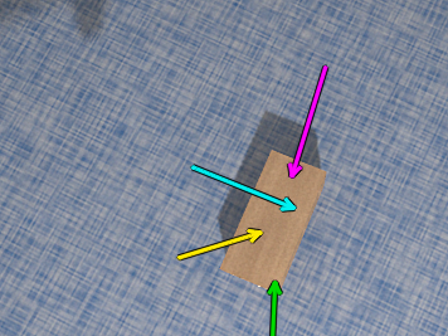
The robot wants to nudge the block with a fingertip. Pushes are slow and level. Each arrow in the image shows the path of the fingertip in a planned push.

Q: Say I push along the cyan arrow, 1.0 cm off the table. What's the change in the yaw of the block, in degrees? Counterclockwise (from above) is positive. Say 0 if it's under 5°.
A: -45
